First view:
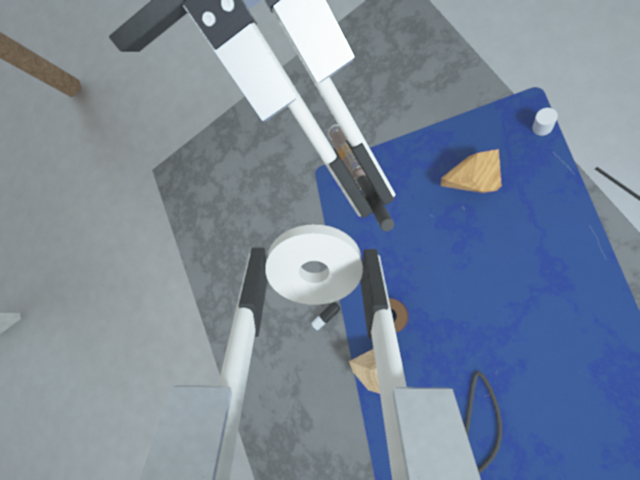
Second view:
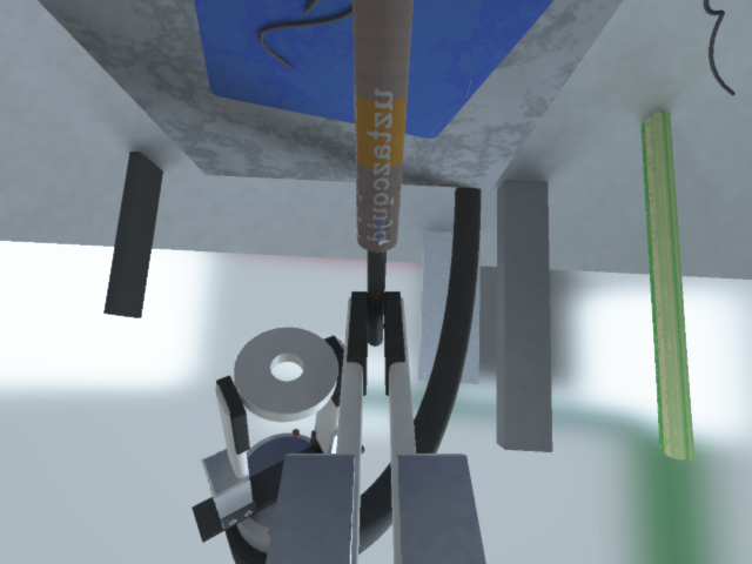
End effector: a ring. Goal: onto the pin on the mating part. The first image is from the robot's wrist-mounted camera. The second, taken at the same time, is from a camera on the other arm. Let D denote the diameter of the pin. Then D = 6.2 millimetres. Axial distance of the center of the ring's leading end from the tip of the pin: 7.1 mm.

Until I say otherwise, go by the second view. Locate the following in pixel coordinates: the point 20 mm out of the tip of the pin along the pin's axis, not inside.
(374, 370)
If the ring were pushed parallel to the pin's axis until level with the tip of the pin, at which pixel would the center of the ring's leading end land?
(284, 355)
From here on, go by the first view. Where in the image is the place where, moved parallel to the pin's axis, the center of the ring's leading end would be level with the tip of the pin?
(312, 252)
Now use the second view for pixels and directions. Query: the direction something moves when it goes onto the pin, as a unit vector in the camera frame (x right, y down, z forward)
[0.02, -0.72, -0.69]
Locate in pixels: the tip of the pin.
(374, 340)
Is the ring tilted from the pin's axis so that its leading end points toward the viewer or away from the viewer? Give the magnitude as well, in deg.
Toward, 2°
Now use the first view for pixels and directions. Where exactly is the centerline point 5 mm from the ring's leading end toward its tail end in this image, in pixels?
(314, 270)
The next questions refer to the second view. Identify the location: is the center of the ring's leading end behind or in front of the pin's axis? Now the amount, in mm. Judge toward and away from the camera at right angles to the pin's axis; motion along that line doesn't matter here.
In front, 2.3 mm
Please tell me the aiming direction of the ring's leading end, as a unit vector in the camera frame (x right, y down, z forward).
[0.16, -0.71, -0.69]
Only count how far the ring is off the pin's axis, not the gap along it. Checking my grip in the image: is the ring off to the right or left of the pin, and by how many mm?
Left, 34.8 mm
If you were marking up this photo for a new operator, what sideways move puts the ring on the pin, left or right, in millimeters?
Right, 34.8 mm
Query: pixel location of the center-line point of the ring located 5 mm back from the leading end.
(287, 373)
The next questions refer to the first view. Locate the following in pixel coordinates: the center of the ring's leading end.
(314, 262)
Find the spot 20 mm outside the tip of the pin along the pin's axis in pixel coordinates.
(402, 252)
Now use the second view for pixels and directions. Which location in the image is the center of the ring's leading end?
(287, 366)
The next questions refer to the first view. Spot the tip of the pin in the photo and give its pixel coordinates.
(387, 225)
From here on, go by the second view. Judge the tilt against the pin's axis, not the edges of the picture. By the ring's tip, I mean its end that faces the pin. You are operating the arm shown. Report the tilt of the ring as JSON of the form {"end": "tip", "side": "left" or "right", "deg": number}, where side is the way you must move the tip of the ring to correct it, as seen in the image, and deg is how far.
{"end": "tip", "side": "left", "deg": 8}
